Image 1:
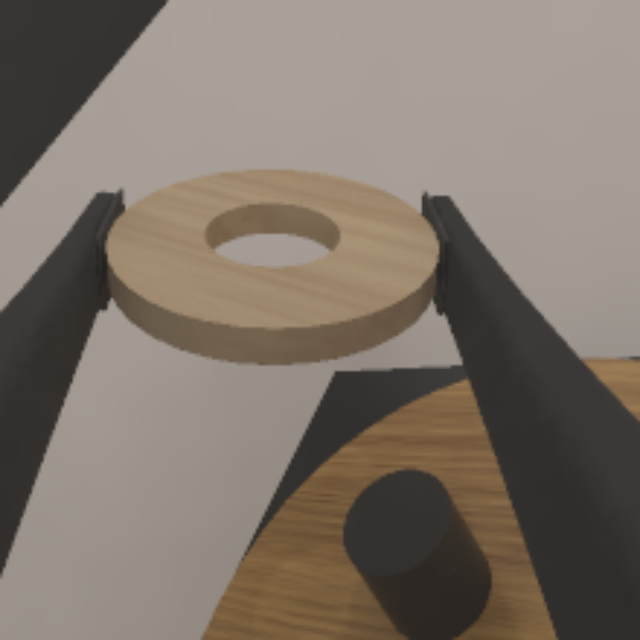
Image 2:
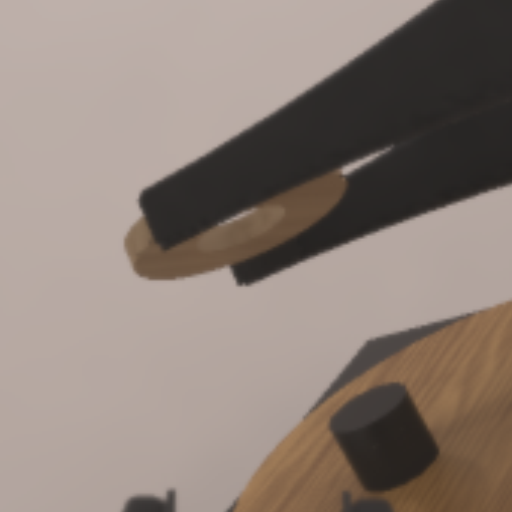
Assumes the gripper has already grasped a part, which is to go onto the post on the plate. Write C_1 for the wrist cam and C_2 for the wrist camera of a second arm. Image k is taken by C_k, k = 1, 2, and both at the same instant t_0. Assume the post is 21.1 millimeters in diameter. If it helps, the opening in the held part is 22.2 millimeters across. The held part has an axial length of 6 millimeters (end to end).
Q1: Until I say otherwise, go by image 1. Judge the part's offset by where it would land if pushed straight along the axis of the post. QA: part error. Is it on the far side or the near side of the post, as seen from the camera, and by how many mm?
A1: Far side, 5 mm
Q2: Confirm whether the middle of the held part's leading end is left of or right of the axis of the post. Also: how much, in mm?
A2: right, 5 mm
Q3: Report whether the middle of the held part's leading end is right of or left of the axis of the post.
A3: right
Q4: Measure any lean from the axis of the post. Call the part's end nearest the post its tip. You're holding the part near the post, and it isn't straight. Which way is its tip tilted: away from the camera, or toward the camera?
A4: away
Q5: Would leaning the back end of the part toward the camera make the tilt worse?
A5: Yes
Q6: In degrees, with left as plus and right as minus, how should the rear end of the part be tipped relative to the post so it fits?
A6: +27°
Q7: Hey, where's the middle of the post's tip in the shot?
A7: (395, 518)
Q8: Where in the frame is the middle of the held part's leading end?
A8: (272, 264)
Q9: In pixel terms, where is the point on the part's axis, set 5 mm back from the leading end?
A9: (272, 237)
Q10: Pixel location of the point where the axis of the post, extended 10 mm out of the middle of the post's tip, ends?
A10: (371, 479)
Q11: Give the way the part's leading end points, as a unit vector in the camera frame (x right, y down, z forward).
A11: [-0.01, 0.94, 0.33]
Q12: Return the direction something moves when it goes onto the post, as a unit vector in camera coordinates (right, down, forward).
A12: [0.48, 0.83, 0.28]
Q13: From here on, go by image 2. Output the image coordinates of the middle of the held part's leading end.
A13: (241, 229)
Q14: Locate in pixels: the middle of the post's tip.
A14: (366, 407)
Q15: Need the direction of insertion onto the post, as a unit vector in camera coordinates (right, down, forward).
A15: [0.48, 0.82, 0.30]
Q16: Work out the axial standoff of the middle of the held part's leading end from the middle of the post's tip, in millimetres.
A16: 52 mm
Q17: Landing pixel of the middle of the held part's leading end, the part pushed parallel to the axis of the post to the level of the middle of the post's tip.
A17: (344, 412)
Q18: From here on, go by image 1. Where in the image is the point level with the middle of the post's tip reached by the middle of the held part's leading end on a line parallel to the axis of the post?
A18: (406, 486)
